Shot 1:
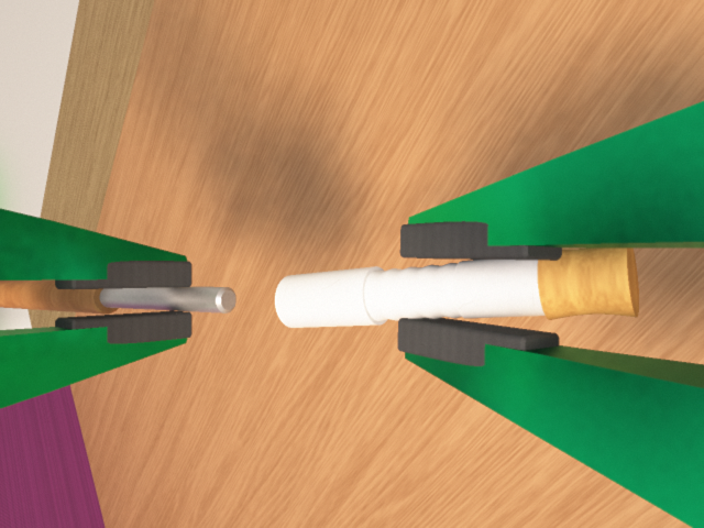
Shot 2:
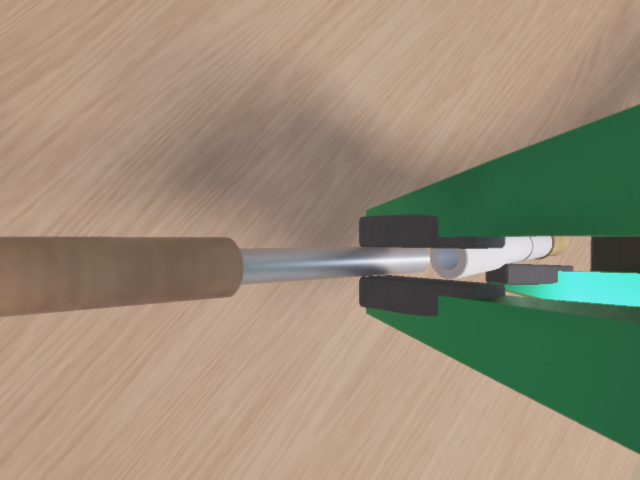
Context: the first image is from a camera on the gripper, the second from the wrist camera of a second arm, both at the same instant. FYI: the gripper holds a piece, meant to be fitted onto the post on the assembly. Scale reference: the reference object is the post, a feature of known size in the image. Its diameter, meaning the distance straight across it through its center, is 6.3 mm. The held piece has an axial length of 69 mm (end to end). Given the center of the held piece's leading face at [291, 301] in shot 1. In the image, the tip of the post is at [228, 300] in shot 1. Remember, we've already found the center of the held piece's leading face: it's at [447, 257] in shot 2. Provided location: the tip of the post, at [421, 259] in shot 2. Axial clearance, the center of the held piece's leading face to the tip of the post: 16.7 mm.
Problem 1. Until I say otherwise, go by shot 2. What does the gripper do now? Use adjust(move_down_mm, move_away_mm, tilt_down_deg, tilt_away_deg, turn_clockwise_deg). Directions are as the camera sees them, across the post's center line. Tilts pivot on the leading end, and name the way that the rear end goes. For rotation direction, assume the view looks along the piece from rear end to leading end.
adjust(0.1, -3.9, 4, -2, 0)
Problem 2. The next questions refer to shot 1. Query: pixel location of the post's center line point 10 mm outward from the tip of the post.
[258, 301]
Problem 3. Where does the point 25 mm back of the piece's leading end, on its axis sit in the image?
[387, 294]
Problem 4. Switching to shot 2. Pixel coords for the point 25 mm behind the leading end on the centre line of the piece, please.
[492, 249]
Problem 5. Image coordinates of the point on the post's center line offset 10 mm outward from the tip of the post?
[445, 258]
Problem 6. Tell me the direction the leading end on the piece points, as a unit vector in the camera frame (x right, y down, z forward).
[-0.73, 0.07, -0.68]
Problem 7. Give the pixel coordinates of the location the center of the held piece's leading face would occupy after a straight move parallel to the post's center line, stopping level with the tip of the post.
[408, 259]
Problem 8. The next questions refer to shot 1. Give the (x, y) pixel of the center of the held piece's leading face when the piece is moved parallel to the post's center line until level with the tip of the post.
[241, 300]
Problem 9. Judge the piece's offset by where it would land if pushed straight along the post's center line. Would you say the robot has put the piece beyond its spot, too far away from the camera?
Yes
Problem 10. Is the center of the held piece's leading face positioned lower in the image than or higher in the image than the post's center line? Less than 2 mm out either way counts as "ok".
ok
